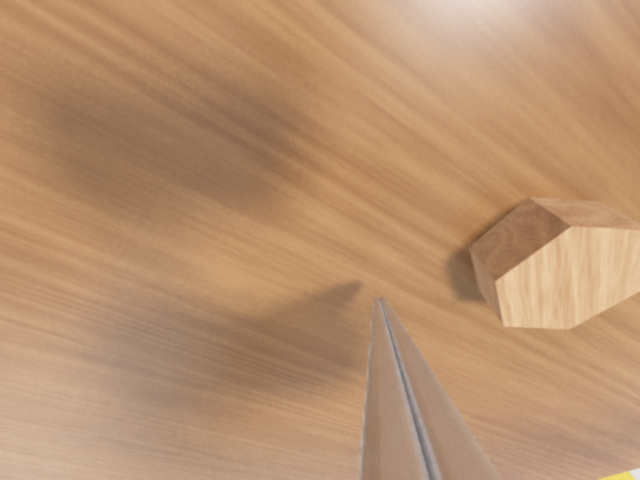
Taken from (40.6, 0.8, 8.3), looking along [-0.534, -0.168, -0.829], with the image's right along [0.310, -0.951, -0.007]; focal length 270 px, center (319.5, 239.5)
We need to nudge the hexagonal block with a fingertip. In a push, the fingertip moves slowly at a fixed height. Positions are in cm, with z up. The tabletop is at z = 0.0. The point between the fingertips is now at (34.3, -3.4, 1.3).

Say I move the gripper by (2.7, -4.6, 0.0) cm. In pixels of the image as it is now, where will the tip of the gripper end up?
(536, 279)

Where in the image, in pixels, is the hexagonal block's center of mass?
(550, 266)

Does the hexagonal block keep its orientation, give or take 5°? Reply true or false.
true

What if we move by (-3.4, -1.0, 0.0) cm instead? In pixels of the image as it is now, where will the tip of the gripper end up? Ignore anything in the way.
(366, 357)

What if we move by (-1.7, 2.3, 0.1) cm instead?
(304, 319)

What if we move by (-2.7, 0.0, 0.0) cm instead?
(351, 344)
